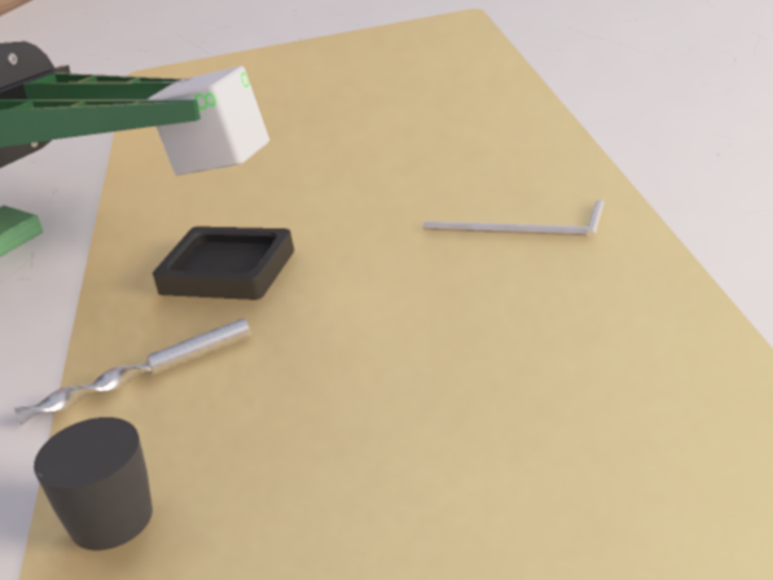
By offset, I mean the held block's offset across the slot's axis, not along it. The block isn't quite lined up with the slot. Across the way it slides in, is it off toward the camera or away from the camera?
away
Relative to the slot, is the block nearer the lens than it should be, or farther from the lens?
Farther
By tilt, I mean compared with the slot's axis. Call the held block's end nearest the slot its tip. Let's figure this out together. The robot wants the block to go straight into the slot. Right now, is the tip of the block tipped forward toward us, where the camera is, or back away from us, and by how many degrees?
Forward toward us, 10 degrees.
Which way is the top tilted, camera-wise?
Away from the camera.
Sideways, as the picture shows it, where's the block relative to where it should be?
Too far right
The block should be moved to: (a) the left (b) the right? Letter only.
a
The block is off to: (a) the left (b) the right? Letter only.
b
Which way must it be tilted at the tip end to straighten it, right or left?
left
